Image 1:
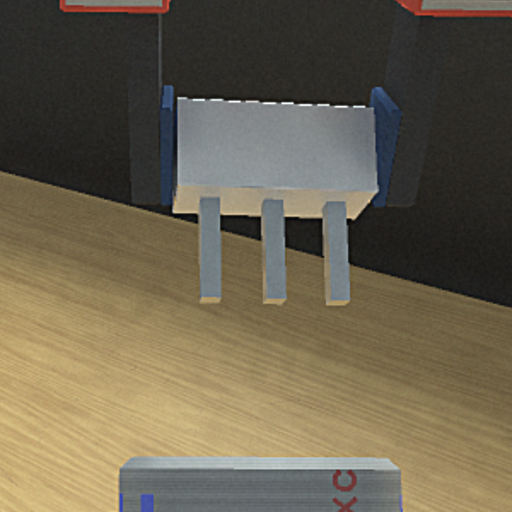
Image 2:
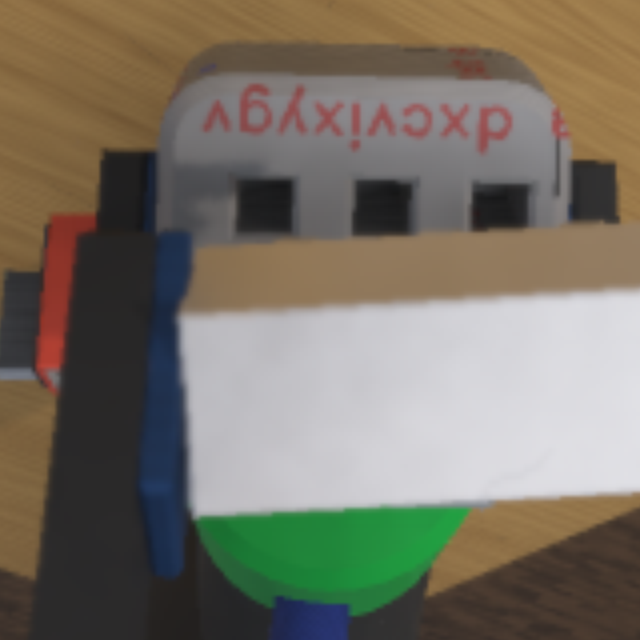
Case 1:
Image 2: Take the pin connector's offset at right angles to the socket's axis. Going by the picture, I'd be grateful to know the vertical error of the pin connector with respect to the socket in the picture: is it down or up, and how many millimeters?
Up, 5 mm
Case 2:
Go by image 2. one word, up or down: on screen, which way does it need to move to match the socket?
down
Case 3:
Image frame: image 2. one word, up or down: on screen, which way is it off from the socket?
up
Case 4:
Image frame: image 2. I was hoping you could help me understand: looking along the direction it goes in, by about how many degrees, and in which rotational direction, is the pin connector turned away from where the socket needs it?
5° counterclockwise
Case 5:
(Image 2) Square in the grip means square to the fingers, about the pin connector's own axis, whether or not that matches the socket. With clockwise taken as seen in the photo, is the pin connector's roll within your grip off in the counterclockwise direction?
Yes
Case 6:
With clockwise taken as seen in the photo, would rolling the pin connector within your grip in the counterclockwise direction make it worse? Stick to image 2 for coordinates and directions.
Yes
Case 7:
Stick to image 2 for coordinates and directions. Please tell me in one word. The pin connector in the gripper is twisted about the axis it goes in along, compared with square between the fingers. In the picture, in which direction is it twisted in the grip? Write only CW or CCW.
CCW
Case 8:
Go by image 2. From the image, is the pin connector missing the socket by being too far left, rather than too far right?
No
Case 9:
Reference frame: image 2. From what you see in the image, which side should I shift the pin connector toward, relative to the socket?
The left
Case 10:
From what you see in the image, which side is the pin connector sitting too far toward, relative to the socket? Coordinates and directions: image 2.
The right
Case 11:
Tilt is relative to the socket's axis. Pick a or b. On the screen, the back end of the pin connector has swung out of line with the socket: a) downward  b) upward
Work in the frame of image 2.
b
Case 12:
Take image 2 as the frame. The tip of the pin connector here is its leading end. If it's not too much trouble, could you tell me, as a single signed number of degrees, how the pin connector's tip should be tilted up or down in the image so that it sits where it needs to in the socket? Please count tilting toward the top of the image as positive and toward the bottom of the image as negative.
+2°
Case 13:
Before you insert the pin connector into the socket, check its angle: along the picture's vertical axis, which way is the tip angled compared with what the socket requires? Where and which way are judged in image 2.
Down
